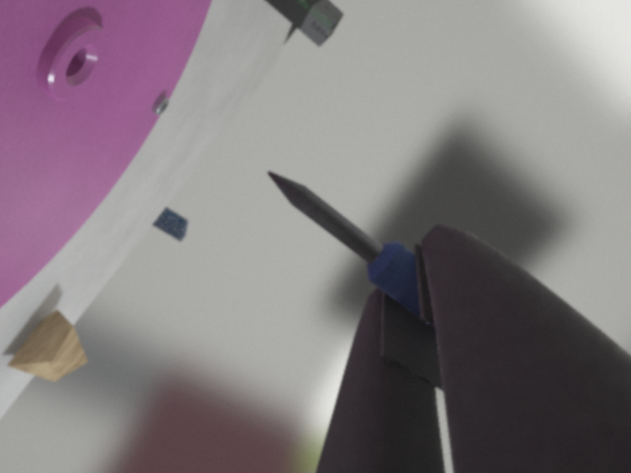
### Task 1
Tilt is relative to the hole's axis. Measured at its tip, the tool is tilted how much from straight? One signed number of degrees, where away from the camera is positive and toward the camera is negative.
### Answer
+4°

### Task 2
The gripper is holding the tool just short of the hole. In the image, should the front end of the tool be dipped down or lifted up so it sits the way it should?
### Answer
down

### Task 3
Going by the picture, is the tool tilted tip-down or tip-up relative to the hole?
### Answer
tip-up

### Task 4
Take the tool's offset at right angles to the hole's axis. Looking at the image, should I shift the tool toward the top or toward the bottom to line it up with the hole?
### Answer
Shift it toward the bottom of the image.

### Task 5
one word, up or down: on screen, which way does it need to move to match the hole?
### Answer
down

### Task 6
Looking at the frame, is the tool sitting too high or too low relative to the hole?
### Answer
Too high

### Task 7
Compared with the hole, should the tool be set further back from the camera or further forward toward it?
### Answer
Further forward

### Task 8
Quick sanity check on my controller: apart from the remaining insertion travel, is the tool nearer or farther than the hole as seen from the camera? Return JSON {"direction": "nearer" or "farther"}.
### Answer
{"direction": "farther"}

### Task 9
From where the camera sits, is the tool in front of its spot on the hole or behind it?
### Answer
behind
